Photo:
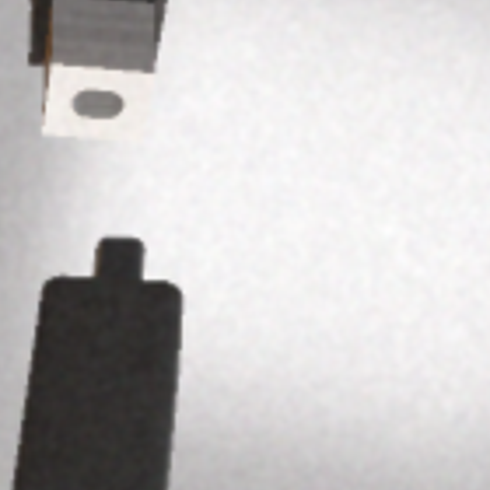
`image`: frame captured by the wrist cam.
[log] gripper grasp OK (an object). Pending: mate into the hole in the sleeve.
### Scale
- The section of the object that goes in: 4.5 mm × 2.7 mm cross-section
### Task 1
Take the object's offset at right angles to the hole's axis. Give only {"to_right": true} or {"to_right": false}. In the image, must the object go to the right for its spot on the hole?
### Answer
{"to_right": false}
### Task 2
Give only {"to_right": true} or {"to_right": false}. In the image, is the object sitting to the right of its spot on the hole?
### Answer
{"to_right": true}
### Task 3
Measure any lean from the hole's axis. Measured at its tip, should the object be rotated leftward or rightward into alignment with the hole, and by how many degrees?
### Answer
Leftward, 5°
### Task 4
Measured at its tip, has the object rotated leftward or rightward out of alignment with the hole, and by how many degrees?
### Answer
Rightward, 5°
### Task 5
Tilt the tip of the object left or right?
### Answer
Left
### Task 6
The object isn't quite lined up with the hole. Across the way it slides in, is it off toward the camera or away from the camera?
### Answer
toward
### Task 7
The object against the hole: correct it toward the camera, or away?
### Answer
away
